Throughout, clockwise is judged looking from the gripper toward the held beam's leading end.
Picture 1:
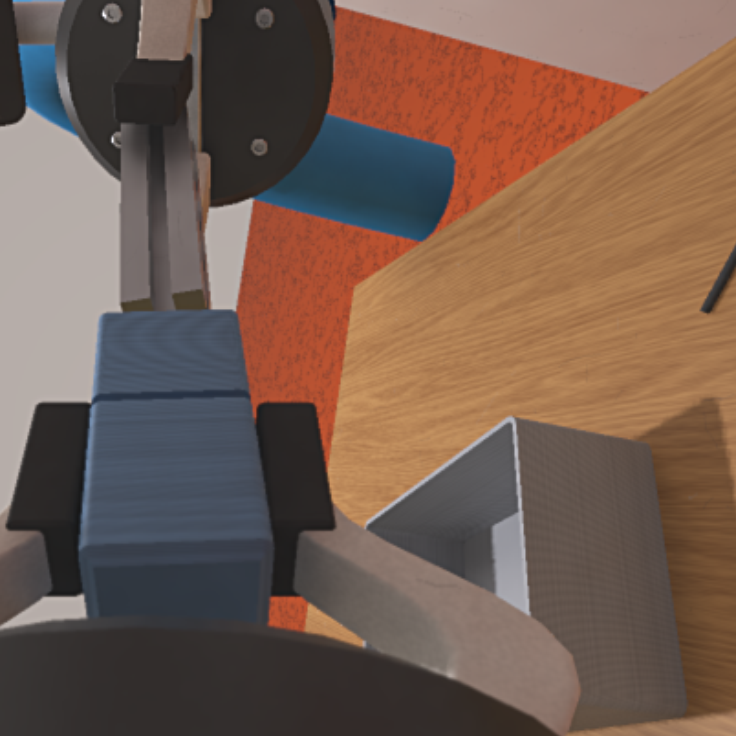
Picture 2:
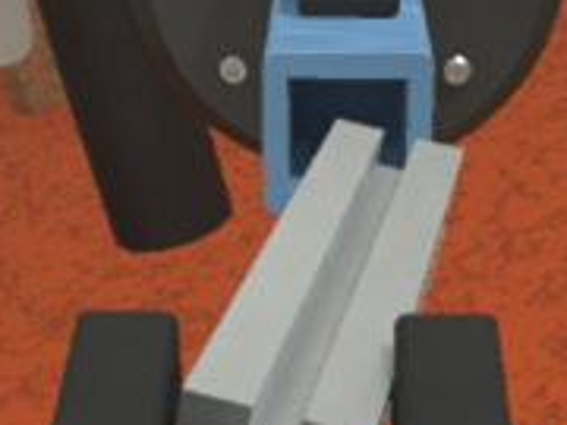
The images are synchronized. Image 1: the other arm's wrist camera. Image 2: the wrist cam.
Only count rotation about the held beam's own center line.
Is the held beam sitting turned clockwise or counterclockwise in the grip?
clockwise
